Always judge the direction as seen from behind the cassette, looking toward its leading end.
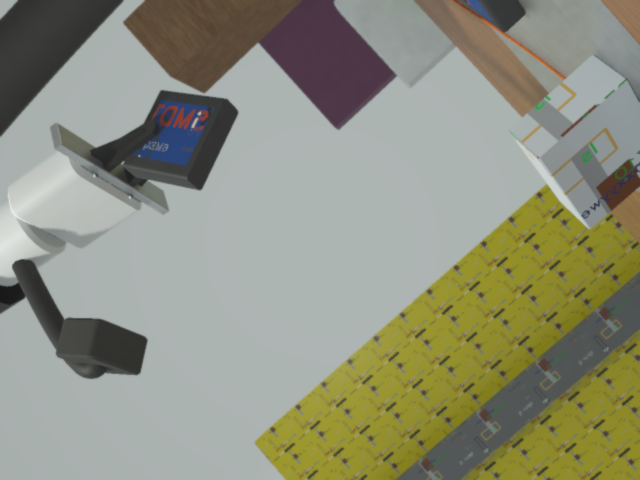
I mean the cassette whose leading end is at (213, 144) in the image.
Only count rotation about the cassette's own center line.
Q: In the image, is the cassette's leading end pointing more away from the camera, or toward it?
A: toward
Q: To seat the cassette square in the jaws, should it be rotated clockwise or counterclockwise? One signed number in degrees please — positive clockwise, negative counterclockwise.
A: 5
